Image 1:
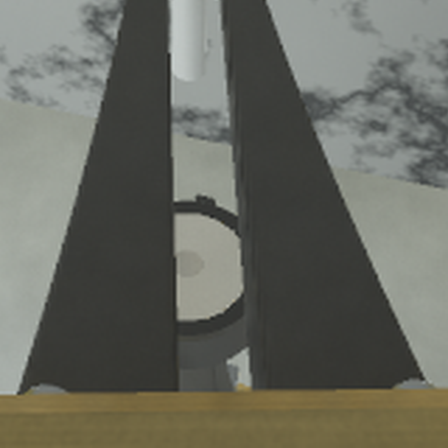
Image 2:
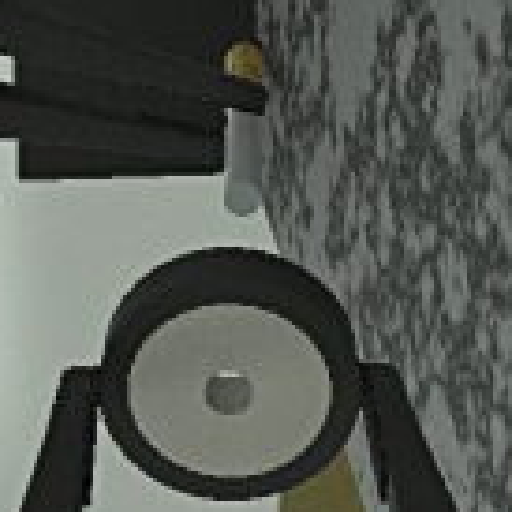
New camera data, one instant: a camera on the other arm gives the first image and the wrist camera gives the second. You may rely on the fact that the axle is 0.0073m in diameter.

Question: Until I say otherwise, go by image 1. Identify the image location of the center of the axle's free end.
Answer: (189, 69)
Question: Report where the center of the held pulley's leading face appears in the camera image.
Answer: (187, 263)
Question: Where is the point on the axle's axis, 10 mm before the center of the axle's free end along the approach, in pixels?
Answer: (189, 104)
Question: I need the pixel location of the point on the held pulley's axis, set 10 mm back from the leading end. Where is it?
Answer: (187, 292)
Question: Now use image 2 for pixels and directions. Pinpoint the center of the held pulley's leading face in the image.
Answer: (230, 357)
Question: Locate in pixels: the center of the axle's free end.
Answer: (242, 199)
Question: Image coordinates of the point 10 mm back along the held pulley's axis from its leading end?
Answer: (229, 392)
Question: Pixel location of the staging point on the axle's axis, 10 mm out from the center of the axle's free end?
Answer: (242, 221)
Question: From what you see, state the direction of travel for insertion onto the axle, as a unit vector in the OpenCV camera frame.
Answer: [0.05, -0.42, 0.91]
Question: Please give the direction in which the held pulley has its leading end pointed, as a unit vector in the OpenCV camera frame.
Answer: [0.05, -0.42, 0.91]
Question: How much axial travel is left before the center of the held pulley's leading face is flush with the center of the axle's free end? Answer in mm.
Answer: 58 mm
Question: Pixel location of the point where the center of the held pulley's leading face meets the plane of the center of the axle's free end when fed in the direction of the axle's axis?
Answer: (234, 200)
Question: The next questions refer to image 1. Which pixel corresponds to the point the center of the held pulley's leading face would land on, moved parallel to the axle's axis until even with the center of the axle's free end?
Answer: (186, 73)
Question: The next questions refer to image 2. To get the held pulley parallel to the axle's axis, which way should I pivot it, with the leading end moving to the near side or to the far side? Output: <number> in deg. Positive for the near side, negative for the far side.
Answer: 0
